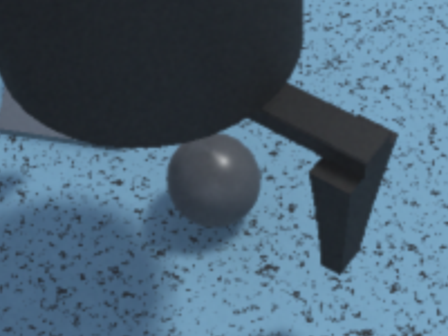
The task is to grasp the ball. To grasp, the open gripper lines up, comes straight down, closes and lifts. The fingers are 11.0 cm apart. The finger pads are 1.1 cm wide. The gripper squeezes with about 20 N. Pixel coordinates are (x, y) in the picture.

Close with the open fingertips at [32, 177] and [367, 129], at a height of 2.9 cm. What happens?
It slips out of the fingers as they lift.
